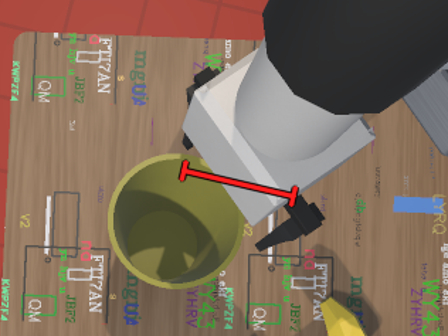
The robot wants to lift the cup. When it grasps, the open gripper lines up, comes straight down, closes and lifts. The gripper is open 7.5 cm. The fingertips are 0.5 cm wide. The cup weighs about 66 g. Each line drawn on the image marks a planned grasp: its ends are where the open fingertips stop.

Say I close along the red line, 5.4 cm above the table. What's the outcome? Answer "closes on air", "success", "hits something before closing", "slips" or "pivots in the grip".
hits something before closing
